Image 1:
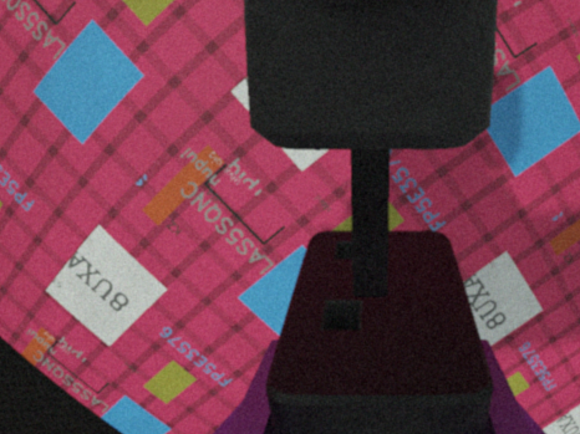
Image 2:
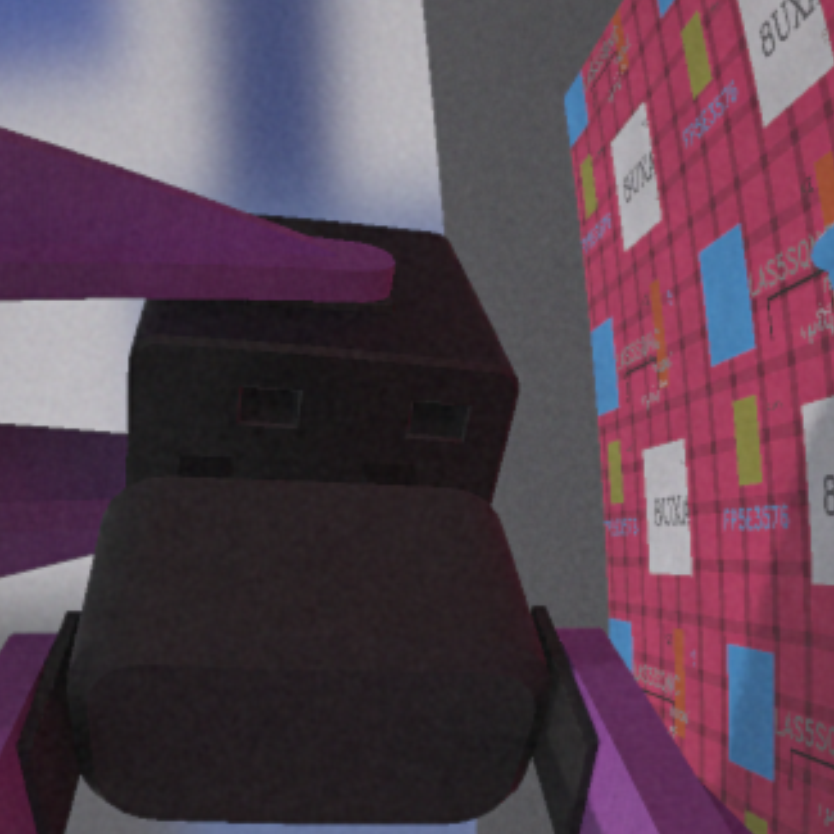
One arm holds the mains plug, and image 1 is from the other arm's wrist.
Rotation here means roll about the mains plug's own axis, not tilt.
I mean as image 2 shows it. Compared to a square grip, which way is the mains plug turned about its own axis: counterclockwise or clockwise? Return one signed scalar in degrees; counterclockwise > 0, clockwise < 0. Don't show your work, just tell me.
-4.4

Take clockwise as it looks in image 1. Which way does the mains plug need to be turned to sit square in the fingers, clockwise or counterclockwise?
counterclockwise

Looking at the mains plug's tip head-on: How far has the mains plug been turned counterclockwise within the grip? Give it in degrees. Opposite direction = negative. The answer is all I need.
4.4
